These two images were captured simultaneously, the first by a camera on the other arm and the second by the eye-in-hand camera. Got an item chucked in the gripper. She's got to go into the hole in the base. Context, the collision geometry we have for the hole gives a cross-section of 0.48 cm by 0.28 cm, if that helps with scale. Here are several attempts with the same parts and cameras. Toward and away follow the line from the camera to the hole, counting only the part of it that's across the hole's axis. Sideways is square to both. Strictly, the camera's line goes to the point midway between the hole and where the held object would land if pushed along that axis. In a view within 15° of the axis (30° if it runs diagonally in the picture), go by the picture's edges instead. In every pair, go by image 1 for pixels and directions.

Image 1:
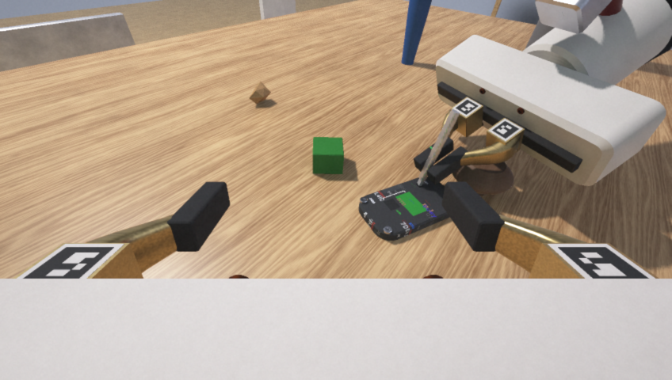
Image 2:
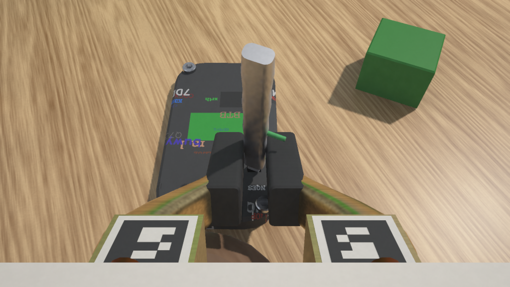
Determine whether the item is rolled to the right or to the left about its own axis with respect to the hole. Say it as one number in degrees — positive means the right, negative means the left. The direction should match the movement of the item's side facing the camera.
-21
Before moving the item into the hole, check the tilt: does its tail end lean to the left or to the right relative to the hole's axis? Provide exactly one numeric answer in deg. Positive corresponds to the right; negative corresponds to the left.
7
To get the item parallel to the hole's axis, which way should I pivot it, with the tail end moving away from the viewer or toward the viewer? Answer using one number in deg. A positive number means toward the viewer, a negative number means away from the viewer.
9
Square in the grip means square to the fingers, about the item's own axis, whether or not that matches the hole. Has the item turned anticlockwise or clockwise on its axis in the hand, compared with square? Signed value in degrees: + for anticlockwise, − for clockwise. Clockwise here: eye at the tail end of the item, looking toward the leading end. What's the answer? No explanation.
-22
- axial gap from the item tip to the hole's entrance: 0.5 mm

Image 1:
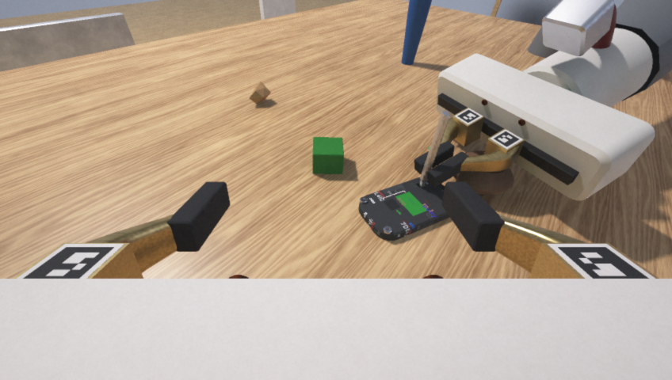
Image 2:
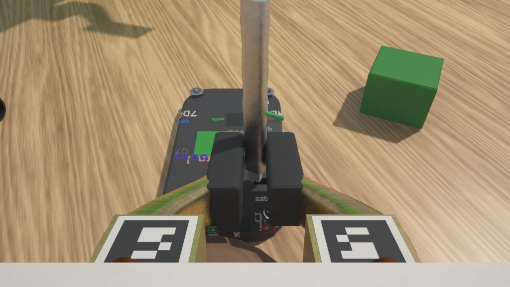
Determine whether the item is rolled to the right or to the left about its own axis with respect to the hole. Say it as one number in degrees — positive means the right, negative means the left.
-25
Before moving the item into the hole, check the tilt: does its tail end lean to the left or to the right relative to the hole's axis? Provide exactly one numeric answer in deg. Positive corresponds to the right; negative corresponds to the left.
0
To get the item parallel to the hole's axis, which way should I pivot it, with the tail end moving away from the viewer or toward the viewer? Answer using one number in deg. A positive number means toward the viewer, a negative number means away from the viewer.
0
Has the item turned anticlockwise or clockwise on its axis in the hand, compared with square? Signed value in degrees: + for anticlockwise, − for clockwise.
-25
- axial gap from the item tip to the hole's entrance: 1.6 mm

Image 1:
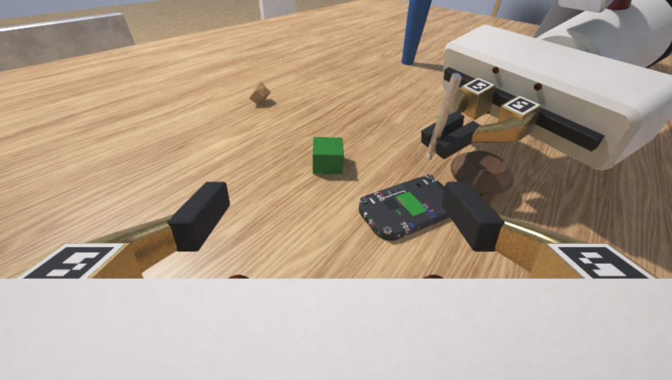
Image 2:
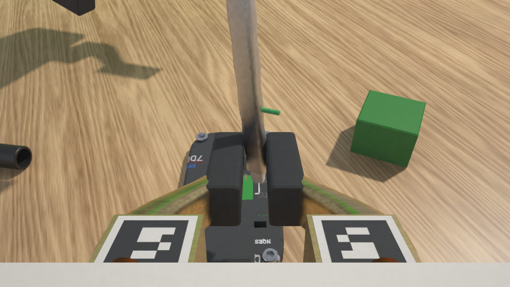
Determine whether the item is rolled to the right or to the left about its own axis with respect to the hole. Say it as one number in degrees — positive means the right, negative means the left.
-24
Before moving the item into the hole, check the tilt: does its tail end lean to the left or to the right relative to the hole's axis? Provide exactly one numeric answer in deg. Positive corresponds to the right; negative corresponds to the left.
0
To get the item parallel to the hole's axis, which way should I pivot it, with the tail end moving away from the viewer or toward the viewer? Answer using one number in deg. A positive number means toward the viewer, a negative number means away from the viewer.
-4
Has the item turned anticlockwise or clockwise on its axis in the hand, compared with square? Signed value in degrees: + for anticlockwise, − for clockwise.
-25
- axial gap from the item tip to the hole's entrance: 27.1 mm

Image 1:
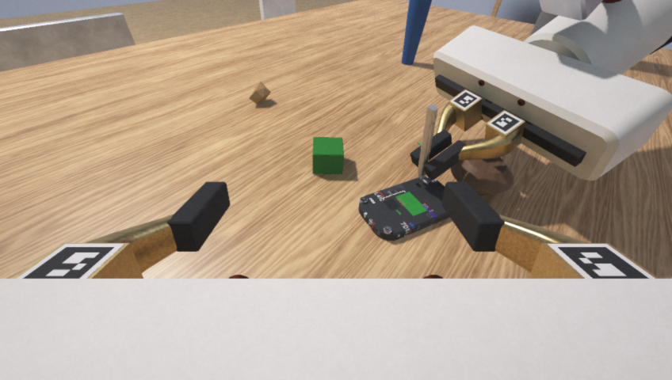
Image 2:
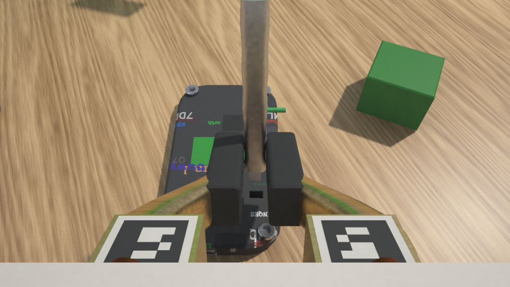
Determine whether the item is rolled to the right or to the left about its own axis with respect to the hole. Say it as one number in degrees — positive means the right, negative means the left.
0
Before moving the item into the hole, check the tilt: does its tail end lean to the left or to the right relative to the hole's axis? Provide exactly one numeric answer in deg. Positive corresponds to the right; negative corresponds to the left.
-6
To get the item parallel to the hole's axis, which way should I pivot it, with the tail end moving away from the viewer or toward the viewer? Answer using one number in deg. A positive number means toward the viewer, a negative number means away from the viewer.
-8
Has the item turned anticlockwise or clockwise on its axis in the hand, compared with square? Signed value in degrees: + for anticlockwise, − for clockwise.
0
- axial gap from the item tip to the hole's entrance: 8.5 mm

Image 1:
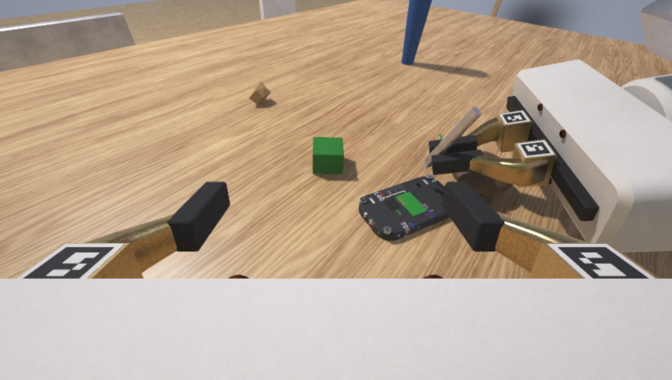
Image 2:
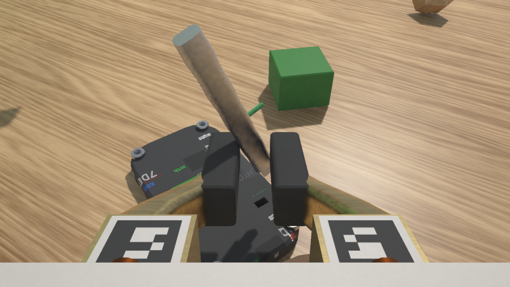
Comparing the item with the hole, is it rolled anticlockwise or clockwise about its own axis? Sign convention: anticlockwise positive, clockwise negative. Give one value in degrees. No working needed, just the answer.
-4
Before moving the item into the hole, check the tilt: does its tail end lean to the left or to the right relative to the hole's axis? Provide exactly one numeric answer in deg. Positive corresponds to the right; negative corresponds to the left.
17
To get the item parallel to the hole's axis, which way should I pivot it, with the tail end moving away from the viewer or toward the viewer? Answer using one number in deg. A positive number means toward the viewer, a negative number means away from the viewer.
-14
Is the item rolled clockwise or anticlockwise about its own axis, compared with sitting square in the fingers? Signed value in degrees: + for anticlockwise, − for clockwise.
33
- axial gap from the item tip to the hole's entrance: 17.2 mm
